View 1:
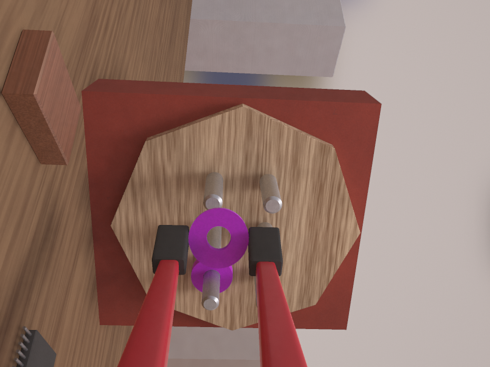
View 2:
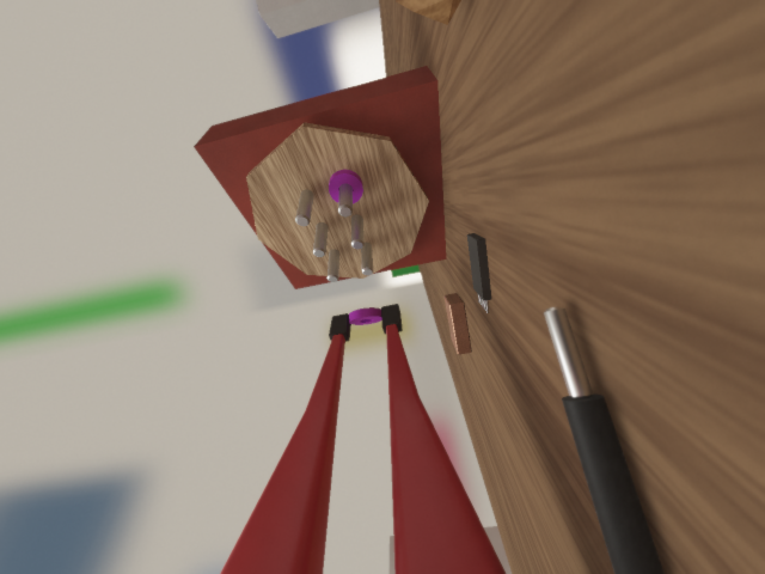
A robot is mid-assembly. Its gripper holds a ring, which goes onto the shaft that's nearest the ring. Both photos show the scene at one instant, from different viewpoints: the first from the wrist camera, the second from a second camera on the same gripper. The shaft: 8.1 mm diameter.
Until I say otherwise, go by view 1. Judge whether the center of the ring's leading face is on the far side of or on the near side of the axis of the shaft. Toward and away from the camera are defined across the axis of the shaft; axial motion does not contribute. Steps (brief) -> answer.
View 1: leading end at (218, 236), shaft at (212, 204)
View 2: leading end at (365, 312), shaft at (367, 272)
Let g be the gap along the axis, d the offset away from view 1's camera, and s the offset to the right in view 1
s ≈ 3.1 mm
In view 1 it looks 11.5 mm out along the axis: 0.41 g + 0.91 d - 0.02 s = 11.5
In view 2 it looks 24.9 mm out along the axis: 0.72 g - 0.68 d + 0.13 s = 24.9
Solving: g = 32.3 mm, d = -1.8 mm
So: near side
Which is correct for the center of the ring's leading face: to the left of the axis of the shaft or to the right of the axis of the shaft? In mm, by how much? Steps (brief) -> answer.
Leading end at (218, 236), shaft at (212, 204)
Gap along the axis ≈ 32.1 mm
Pushed straight on, it lands at (220, 200)
Its miss has a component of 7.4 px right
Scale that way ≈ 2.38 px/mm
Offset = 7.4 / 2.38 = 3.1 mm
So: right, 3.1 mm
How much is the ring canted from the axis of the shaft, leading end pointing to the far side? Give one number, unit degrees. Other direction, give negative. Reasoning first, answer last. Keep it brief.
If it were straight, the ring would be seen about 28° from end-on
It's seen about 7° from end-on
Its back end leans 28 - 7 = 21° to the near side, so its leading end points to the far side
So: +21
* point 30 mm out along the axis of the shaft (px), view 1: (210, 238)
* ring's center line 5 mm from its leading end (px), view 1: (218, 238)
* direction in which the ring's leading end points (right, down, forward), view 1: [-0.06, -0.02, 1.00]
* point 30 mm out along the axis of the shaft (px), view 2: (369, 307)
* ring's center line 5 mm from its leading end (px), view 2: (366, 320)
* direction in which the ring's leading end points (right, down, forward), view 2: [-0.13, -0.93, 0.34]
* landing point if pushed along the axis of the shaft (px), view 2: (364, 275)
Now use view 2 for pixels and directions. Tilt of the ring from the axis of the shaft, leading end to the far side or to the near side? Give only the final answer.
near side
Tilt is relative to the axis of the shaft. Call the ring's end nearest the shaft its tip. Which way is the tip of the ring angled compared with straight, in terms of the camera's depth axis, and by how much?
Toward the camera, 21°
